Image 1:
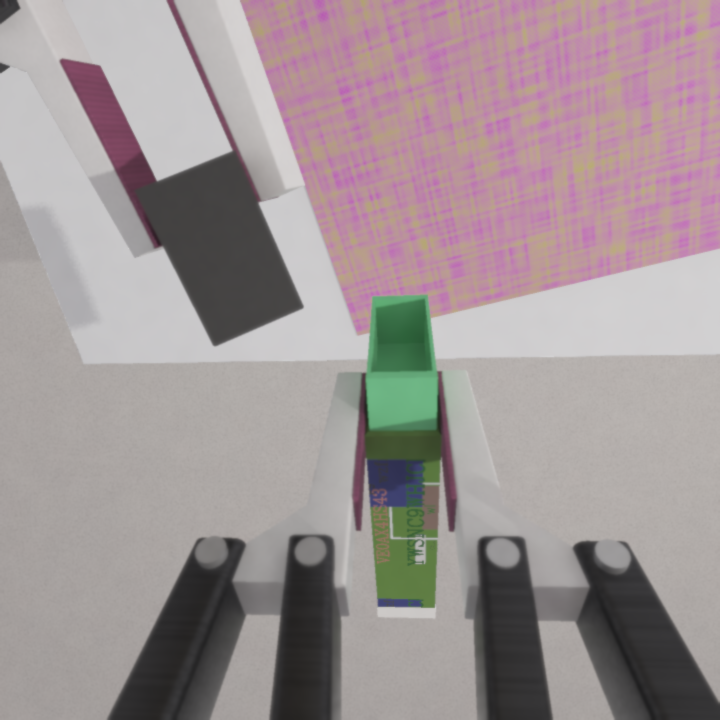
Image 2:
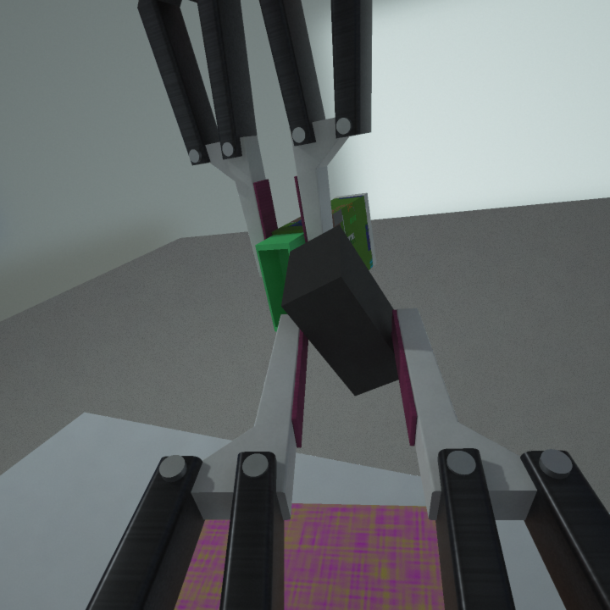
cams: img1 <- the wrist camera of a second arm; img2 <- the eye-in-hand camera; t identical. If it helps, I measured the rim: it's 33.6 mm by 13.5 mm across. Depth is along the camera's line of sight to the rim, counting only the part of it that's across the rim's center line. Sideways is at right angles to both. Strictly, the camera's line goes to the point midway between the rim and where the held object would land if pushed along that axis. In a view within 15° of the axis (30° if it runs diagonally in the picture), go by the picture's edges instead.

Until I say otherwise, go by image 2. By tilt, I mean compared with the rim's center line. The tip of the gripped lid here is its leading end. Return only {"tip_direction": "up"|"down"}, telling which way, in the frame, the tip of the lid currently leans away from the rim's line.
{"tip_direction": "up"}
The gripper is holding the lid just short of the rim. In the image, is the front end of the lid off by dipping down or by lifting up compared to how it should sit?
up
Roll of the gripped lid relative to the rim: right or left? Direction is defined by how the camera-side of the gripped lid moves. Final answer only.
left
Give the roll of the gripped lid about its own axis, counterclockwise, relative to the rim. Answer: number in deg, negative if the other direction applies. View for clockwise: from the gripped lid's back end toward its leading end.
+19
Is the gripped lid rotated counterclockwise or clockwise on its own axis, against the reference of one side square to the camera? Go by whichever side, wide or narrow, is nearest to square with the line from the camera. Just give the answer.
counterclockwise
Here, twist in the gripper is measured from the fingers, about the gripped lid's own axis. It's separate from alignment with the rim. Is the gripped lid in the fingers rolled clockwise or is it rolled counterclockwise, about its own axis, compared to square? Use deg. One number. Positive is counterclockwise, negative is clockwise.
+27
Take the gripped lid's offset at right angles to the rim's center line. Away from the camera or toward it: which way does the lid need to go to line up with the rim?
away
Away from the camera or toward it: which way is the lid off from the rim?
toward
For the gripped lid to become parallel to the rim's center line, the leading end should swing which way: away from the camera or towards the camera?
towards
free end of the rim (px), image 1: (400, 331)
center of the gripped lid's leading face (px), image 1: (259, 313)
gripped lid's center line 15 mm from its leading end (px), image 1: (227, 242)
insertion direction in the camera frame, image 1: [0.06, 0.82, 0.56]
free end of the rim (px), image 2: (281, 289)
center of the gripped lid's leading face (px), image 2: (345, 284)
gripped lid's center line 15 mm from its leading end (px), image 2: (347, 314)
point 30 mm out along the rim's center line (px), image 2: (233, 327)
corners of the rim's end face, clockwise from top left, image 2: (255, 245), (288, 242), (306, 333), (274, 331)
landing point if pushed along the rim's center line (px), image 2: (354, 274)
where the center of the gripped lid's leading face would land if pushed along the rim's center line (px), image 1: (266, 346)
